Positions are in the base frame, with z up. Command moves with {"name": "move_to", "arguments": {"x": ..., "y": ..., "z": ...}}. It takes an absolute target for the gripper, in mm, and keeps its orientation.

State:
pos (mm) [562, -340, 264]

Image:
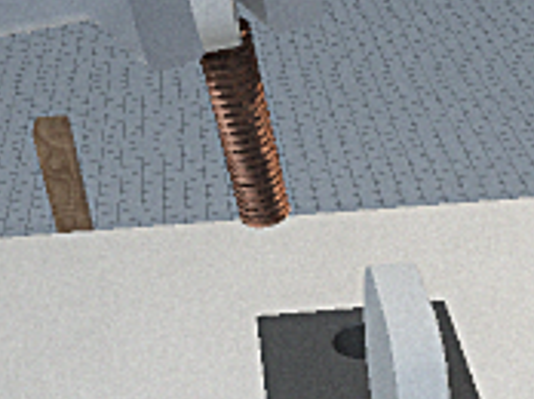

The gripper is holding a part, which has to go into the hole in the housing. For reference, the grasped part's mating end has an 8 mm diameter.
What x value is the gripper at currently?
562 mm
